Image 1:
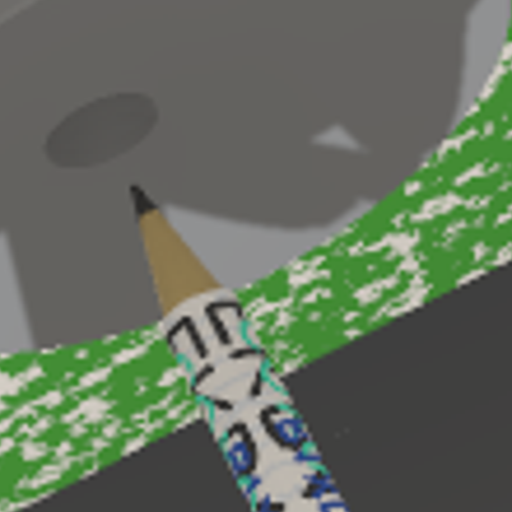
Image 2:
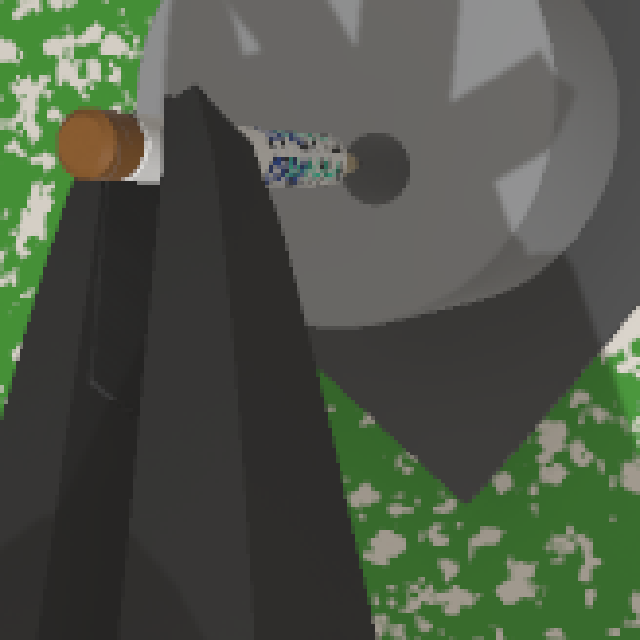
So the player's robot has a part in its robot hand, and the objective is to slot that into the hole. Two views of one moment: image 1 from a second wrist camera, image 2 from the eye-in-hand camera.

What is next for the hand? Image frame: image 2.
It's lined up and straight, so slide it straight in.

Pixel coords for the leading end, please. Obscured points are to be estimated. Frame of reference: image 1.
[133, 186]

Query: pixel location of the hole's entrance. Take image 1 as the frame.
[102, 131]

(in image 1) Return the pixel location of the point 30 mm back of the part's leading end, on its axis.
[261, 435]

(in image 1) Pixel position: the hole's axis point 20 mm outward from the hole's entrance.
[183, 292]

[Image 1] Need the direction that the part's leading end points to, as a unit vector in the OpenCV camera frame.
[-0.47, -0.84, 0.28]

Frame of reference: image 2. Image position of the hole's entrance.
[375, 169]

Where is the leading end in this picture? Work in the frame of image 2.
[359, 164]

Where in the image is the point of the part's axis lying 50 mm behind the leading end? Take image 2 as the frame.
[222, 154]

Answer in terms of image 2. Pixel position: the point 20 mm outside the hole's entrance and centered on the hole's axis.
[331, 166]

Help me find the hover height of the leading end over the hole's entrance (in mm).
6.8 mm

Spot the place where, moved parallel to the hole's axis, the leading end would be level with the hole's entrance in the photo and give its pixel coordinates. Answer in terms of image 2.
[373, 165]

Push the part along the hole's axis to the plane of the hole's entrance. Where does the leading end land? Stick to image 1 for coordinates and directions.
[106, 133]
